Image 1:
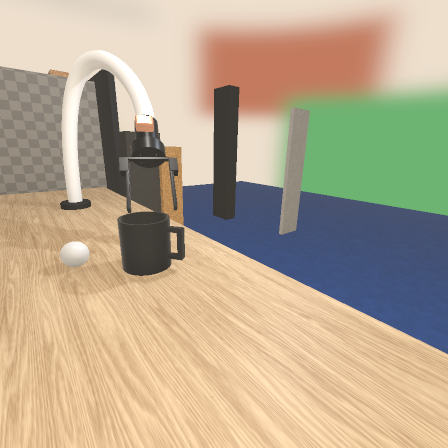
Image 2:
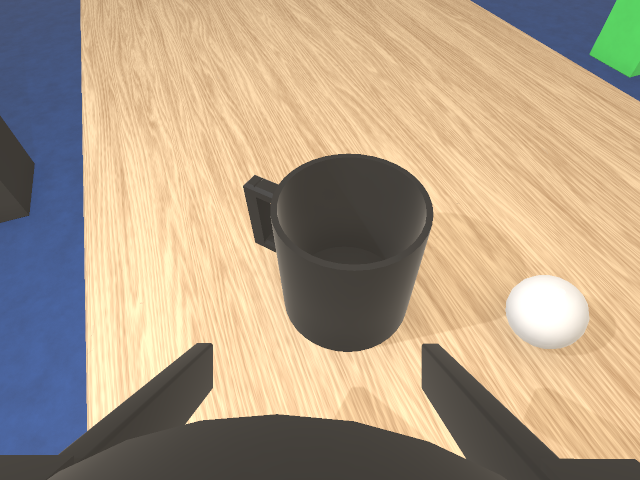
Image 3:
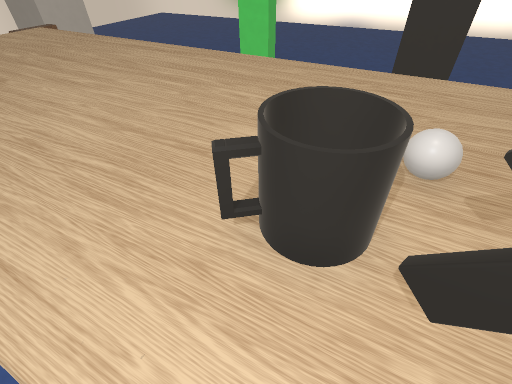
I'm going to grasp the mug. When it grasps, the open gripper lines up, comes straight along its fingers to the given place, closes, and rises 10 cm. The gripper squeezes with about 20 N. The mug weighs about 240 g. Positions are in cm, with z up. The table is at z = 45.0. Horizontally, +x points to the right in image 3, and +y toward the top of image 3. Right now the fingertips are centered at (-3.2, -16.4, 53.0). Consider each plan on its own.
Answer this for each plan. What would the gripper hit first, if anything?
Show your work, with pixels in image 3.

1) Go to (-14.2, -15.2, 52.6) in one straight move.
Path of the gripper's tip: (475, 217) to (198, 206)
Height above the table: 8.0 cm to 7.6 cm
After 5.1 cm, a finger hits the mug at (396, 148).
Answer: The mug

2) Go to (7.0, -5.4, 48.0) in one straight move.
Path of the gripper's tip: (475, 217) to (491, 160)
Height above the table: 8.0 cm to 3.0 cm
Nothing is in the way.
Answer: Nothing
